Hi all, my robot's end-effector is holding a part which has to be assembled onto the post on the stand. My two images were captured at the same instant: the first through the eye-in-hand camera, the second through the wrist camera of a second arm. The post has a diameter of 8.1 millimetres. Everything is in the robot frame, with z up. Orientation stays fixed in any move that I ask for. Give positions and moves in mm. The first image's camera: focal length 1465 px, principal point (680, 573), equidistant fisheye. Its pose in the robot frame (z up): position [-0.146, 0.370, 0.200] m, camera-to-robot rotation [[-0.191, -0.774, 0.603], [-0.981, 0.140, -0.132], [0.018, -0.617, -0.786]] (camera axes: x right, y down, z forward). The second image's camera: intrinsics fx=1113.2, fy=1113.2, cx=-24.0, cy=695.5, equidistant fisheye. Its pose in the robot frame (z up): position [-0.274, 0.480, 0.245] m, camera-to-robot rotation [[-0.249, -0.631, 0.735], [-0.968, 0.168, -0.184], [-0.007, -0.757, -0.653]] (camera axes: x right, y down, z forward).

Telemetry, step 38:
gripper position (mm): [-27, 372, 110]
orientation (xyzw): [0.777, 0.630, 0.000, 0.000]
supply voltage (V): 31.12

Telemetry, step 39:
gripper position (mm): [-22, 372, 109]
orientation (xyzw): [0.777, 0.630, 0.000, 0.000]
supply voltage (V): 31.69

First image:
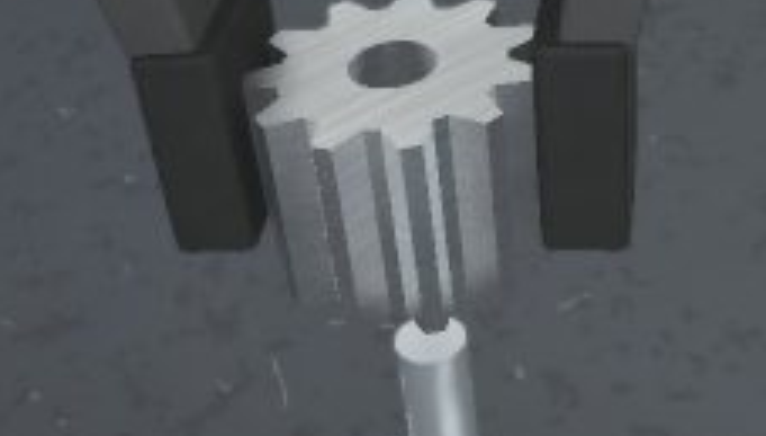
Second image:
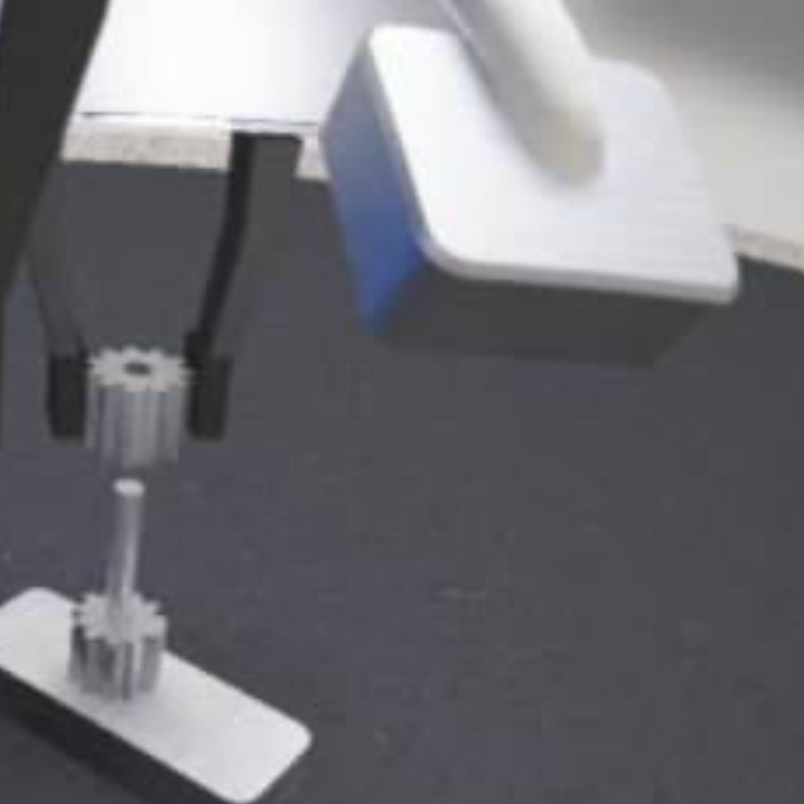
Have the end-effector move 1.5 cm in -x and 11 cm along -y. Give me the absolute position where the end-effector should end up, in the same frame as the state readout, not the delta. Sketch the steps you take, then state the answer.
Now at [-22, 372, 109]
Move by [-15, -110, 0]
x: -22 - 15 = -37
y: 372 - 110 = 262
z: 109 + 0 = 109
Answer: [-37, 262, 109]
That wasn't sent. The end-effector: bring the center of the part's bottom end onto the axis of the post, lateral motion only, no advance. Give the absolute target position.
[-21, 372, 109]
